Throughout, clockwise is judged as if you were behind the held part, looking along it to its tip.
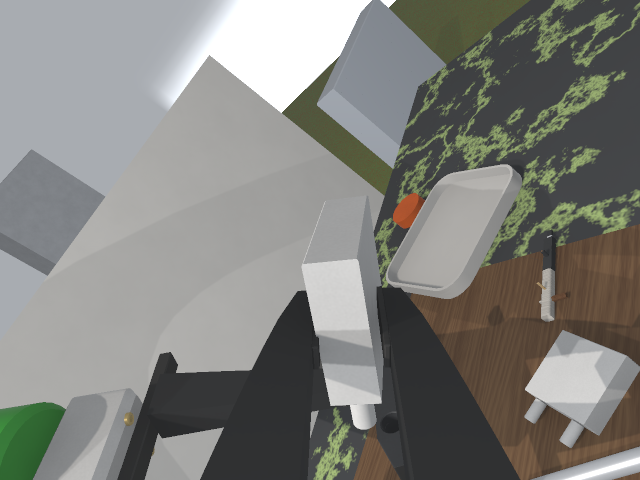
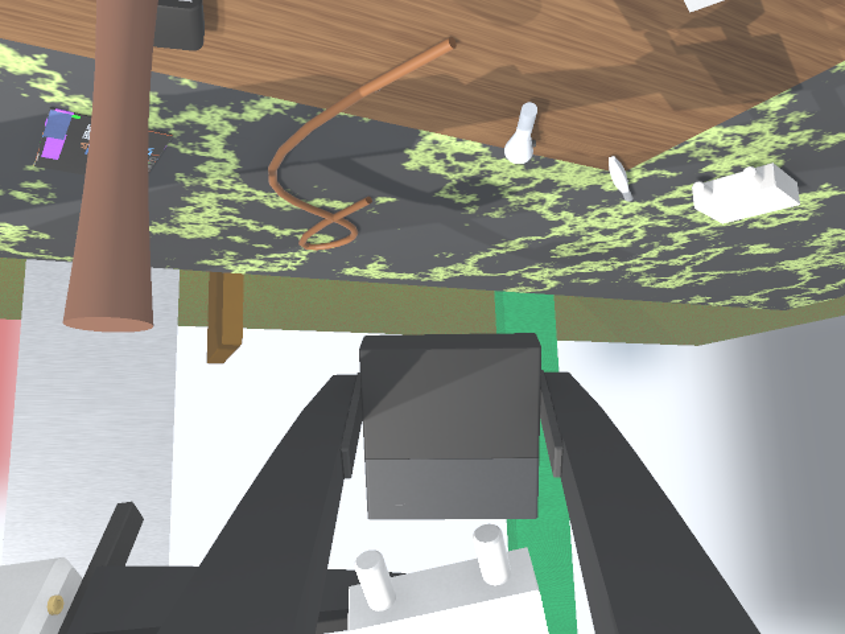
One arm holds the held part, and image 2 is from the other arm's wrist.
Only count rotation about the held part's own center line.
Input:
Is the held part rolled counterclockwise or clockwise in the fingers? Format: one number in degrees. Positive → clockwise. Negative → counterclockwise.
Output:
6

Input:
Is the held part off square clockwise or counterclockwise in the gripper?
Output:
clockwise
